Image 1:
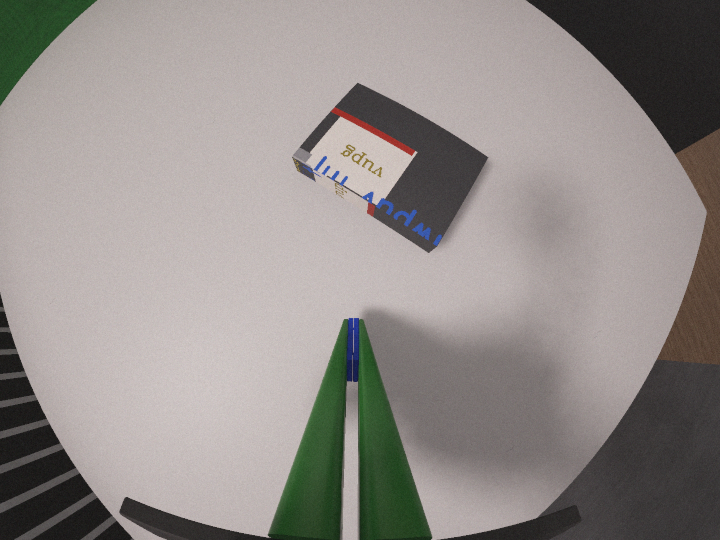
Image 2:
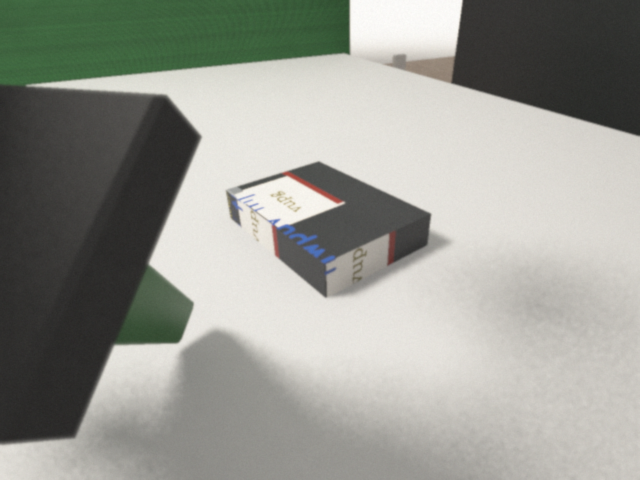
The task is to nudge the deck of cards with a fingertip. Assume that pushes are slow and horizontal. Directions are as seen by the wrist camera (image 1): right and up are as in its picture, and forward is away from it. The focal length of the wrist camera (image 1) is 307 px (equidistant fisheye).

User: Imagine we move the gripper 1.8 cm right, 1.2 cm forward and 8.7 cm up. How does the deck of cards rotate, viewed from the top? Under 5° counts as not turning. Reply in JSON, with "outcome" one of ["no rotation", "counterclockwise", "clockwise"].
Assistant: {"outcome": "no rotation"}

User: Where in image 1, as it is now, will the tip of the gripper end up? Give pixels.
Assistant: [390, 151]

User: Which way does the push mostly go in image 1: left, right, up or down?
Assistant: up

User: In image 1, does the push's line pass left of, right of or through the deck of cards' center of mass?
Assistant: Through it

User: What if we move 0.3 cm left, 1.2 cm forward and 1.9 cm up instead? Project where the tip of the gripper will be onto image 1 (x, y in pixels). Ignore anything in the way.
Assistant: [347, 285]

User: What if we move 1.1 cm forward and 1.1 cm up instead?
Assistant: [353, 301]
